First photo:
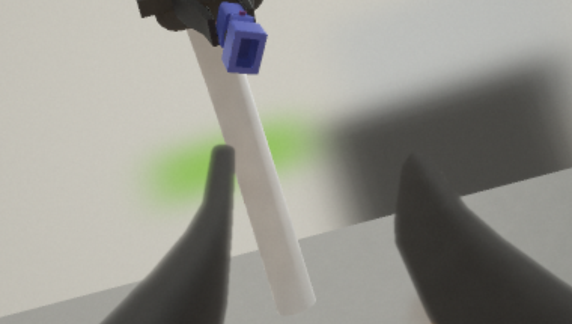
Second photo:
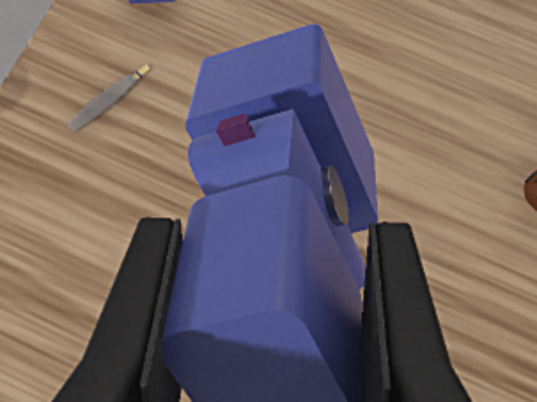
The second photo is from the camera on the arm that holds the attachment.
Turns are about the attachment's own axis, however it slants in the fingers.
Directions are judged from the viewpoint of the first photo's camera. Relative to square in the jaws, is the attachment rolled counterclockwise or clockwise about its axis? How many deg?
Clockwise, 22 deg
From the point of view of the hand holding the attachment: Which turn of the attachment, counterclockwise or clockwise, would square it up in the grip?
Clockwise
